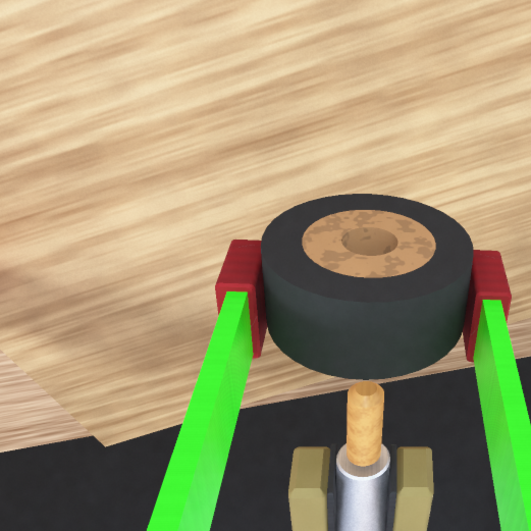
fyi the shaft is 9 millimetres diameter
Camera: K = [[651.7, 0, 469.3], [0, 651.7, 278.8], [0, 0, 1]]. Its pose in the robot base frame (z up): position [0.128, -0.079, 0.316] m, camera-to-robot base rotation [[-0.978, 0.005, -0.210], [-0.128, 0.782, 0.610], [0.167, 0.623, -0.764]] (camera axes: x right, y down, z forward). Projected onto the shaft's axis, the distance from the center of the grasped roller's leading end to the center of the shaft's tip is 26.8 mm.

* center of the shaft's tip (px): (366, 388)
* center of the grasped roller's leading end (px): (367, 316)
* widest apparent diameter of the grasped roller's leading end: 197 px
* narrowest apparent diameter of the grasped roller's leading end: 118 px
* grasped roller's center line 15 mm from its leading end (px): (369, 256)
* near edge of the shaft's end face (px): (365, 396)
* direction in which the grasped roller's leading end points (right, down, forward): [-0.11, 0.83, 0.55]
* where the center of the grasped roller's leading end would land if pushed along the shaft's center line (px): (364, 404)

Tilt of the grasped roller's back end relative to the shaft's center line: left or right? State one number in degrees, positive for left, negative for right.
0

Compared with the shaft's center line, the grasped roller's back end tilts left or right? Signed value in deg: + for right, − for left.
0

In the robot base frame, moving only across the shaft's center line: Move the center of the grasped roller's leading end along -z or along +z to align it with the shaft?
-z

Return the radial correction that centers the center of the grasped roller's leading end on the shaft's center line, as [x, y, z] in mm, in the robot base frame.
[-0.7, 0.3, -5.5]

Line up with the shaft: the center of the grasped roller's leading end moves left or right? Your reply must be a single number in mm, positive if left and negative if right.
0

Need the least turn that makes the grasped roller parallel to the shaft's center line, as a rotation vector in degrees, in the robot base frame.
[-1, 0, 0]

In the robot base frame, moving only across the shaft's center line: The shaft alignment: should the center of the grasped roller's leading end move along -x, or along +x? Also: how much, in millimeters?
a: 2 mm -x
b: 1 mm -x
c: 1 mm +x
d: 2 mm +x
b

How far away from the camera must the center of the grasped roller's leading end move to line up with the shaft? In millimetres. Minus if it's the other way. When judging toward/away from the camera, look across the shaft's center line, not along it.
5

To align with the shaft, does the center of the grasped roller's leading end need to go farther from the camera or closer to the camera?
farther
